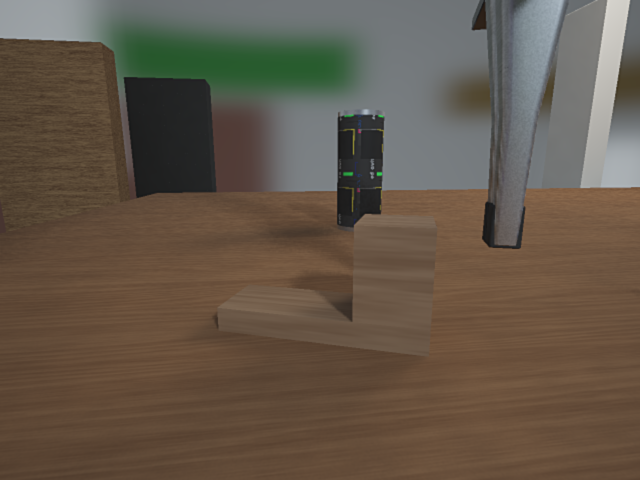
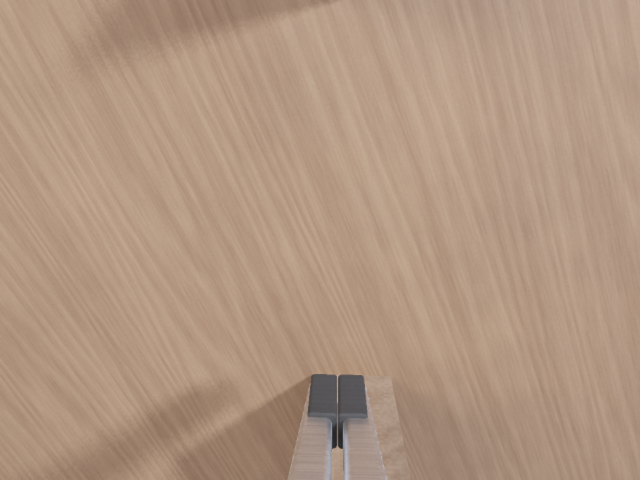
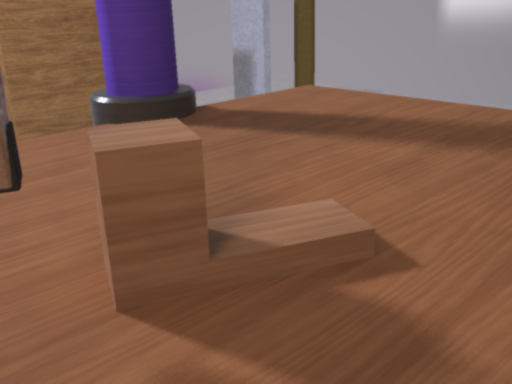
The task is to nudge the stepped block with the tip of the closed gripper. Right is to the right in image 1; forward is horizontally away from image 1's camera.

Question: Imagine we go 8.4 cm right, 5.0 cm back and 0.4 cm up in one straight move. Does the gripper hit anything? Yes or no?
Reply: No
